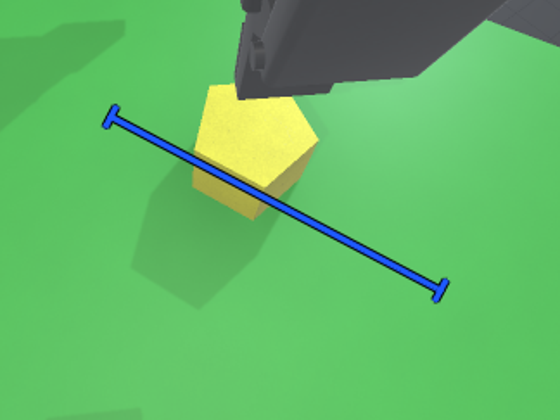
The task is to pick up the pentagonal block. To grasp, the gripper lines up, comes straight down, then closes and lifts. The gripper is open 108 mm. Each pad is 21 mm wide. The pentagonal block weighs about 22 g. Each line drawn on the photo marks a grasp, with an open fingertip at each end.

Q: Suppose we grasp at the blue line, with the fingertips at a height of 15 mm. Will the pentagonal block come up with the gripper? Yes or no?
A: Yes
